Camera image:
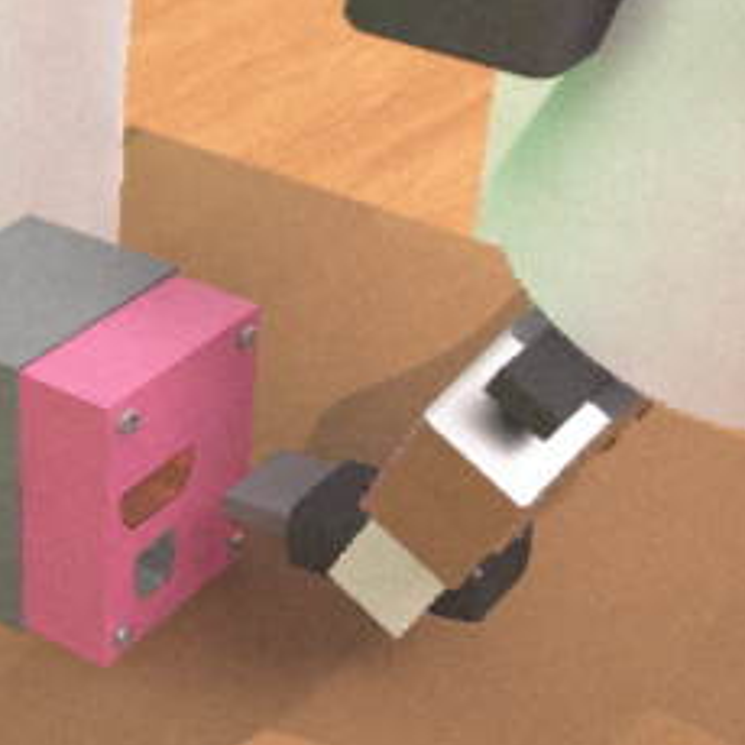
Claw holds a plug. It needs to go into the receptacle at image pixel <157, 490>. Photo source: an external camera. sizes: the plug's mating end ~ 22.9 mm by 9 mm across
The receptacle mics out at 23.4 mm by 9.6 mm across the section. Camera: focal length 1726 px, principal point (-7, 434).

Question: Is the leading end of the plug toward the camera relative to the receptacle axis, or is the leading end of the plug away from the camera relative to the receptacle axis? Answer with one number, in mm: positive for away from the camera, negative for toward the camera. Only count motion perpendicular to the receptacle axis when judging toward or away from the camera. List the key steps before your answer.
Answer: Tip at (251, 488), receptacle at (157, 490)
Gap along the axis ≈ 10.7 mm
Pushed straight in, it lands at (210, 471)
Its miss has a component of 40.8 px away from the camera
Scale that way ≈ 2.17 px/mm
Offset = 40.8 / 2.17 = 18.8 mm
Answer: 18.8
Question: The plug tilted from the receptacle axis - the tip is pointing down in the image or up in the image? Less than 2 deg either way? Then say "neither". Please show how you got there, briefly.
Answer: Tip at (251, 488)
50 mm back along its center line: (467, 558)
If it were straight, that would be at (462, 579)
The difference has a component of 21.0 px up in the image
At about 5.04 px/mm, that's 21.0 / 5.04 = 4.2 mm
Its back end leans asin(4.2 / 50) = 5° that way, so its tip points down in the image
Answer: Down
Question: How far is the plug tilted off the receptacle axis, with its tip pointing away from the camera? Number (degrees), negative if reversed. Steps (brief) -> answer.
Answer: If it were straight, the plug would be seen about 65° from end-on
It's seen about 63° from end-on
Its back end leans 65 - 63 = 2° toward the camera, so its tip points away from the camera
Answer: 2
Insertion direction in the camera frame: [-0.76, -0.34, 0.56]
